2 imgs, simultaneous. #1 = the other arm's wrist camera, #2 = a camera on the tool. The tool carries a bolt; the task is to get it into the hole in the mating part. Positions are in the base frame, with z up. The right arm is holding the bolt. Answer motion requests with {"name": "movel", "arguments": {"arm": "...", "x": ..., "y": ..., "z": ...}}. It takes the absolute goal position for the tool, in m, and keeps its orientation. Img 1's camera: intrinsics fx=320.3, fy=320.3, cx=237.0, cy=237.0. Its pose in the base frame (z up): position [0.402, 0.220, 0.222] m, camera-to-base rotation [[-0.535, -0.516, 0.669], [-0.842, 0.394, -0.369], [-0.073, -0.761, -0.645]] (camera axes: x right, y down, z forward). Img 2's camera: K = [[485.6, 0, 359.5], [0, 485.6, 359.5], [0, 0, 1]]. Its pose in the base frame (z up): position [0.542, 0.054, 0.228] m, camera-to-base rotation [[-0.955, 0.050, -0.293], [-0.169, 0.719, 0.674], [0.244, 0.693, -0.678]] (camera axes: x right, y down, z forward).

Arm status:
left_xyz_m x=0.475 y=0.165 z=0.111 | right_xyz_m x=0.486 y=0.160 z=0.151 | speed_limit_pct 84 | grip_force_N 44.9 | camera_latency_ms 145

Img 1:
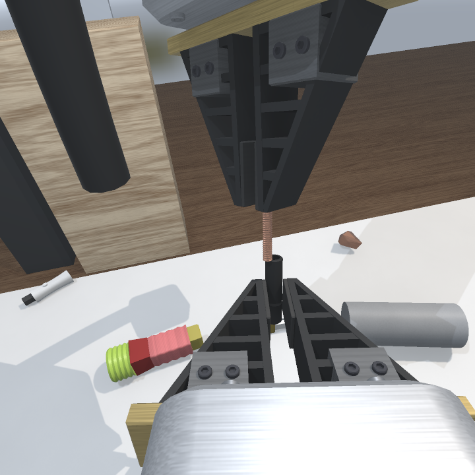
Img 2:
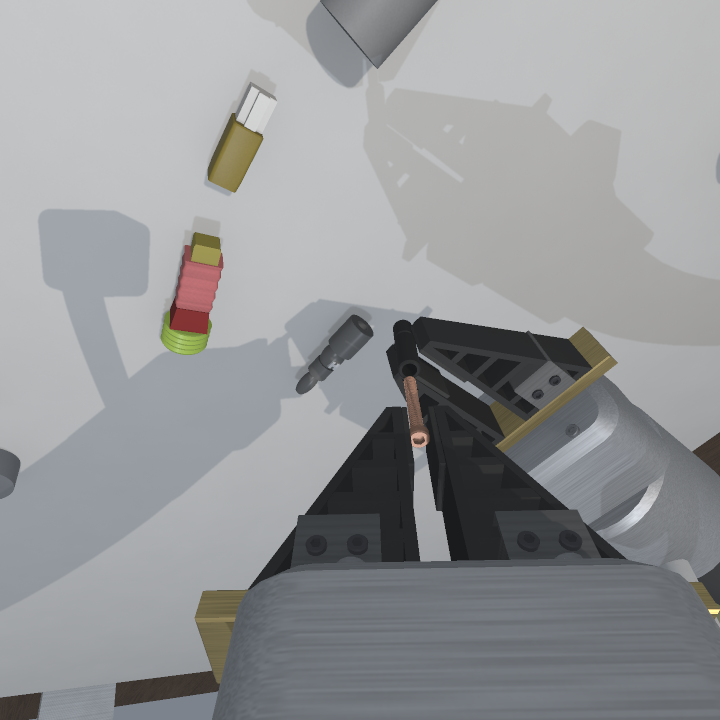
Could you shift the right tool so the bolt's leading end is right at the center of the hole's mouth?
{"name": "movel", "arguments": {"arm": "right", "x": 0.487, "y": 0.156, "z": 0.150}}
